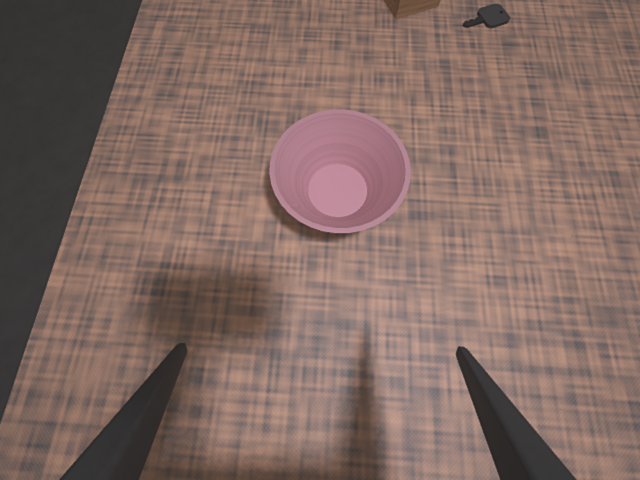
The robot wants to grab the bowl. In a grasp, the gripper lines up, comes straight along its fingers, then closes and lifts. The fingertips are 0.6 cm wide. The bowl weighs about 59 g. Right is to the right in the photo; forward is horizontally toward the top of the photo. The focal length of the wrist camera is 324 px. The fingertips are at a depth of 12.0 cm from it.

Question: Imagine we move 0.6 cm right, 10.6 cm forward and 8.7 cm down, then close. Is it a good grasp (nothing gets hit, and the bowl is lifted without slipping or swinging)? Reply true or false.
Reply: false

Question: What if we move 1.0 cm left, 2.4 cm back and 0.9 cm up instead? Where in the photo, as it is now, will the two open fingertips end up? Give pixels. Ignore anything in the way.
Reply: (135, 425) and (446, 430)

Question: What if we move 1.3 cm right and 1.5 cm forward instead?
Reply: (226, 305) and (485, 308)

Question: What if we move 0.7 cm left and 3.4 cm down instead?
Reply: (200, 347) and (413, 350)

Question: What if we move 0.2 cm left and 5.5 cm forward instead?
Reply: (198, 210) and (433, 213)

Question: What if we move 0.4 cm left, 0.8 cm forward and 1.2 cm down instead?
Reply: (190, 327) and (432, 330)

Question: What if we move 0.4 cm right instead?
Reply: (197, 347) and (467, 350)

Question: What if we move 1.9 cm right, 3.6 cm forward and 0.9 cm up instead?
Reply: (238, 246) and (503, 249)
